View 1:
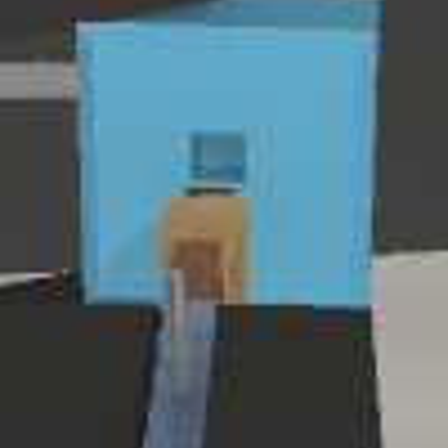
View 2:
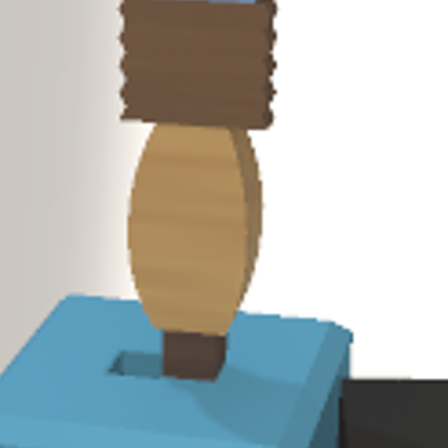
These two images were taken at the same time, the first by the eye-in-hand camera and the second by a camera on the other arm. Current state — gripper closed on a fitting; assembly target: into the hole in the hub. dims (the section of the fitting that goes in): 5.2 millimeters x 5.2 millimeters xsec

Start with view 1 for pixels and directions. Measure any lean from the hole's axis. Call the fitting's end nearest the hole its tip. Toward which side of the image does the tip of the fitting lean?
Left
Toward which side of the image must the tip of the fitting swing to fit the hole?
Right
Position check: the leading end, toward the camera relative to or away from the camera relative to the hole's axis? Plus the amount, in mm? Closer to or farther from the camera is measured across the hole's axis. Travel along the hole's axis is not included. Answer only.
Away, 5.7 mm
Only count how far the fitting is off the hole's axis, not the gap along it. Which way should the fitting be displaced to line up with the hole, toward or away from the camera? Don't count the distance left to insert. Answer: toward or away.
toward
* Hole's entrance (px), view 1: (218,158)
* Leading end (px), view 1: (211,209)
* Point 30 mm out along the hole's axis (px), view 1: (186,267)
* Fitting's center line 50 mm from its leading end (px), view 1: (186,424)
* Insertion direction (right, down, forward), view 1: [0.06, -0.41, 0.91]
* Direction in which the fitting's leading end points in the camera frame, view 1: [0.00, -0.41, 0.91]
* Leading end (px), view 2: (194,369)
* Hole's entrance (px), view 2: (140,363)
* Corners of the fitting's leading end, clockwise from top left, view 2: (174,357), (226,362), (215,382), (162,377)
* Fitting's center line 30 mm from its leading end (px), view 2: (198,66)
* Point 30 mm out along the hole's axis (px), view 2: (133,67)
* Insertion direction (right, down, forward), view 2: [-0.01, 0.89, 0.46]
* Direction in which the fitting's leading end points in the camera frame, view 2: [-0.03, 0.91, 0.40]
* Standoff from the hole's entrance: 0.3 mm
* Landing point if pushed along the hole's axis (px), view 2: (195,372)
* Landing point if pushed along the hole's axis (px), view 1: (212,208)
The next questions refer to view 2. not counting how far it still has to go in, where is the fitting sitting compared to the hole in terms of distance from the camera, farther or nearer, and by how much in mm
nearer, 2.2 mm
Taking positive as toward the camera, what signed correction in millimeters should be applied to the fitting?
-2.2 mm
